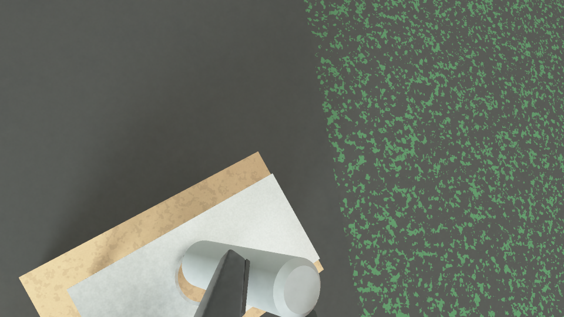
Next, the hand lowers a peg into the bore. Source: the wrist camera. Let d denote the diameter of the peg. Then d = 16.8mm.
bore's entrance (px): (204, 275)
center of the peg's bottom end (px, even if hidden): (200, 262)
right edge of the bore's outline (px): (228, 275)
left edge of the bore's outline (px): (178, 275)
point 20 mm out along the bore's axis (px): (219, 275)
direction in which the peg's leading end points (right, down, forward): [-0.61, 0.06, 0.79]
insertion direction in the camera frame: [-0.40, 0.23, 0.89]
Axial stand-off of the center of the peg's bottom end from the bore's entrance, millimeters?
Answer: Hard to tell from nearly end-on: about 0 to 16 mm. A side view would settle it.
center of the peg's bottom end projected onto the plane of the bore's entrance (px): (199, 262)
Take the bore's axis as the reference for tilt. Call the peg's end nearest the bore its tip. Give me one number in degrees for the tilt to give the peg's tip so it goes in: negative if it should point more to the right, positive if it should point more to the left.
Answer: -14°
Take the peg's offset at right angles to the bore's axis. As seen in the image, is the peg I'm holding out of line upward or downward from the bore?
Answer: upward
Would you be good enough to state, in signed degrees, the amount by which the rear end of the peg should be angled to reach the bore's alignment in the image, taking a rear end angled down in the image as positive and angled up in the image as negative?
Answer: -8°
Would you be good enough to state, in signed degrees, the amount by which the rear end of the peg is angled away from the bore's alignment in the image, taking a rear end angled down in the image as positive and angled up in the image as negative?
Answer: +8°
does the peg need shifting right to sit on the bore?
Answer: yes
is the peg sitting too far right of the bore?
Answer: no
